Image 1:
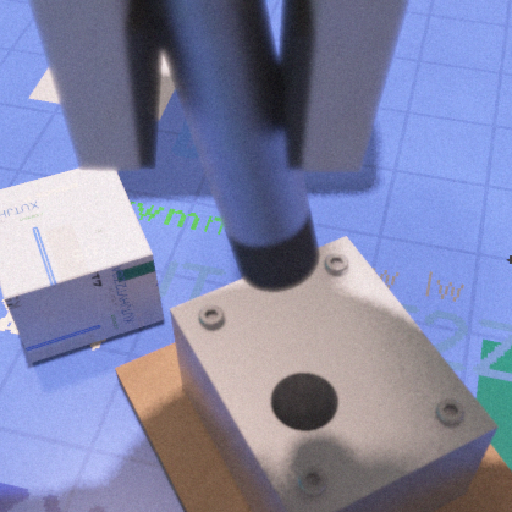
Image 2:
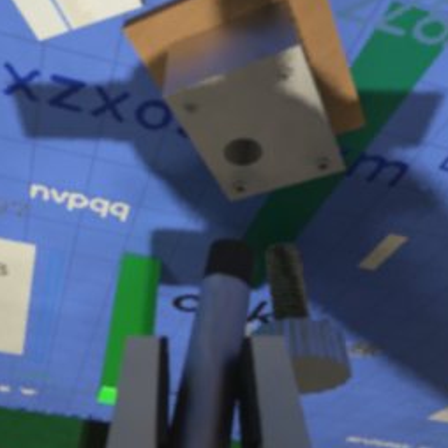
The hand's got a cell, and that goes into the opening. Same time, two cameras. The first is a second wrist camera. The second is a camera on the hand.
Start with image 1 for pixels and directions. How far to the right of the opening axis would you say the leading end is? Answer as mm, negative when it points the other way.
-4.5
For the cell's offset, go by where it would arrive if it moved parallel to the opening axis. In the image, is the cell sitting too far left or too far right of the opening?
Left
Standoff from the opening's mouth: 33.4 mm
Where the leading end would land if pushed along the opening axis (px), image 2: (227, 148)
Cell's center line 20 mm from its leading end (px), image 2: (217, 339)
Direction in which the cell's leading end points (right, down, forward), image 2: [0.23, -0.63, 0.74]
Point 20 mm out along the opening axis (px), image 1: (309, 328)
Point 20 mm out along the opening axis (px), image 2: (247, 208)
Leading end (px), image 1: (279, 261)
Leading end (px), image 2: (232, 251)
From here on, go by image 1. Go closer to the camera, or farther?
Closer.
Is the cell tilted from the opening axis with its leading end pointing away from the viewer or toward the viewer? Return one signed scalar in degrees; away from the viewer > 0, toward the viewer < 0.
1
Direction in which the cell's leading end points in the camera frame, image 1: [0.19, 0.56, 0.81]
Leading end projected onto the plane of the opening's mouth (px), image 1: (276, 395)
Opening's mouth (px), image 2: (243, 152)
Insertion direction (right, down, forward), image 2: [0.04, -0.65, 0.76]
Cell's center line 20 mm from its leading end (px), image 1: (246, 144)
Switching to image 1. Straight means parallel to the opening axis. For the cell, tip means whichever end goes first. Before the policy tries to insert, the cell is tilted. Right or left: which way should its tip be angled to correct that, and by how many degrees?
Left, 11 degrees
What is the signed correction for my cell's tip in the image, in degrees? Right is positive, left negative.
-11°
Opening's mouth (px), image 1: (304, 401)
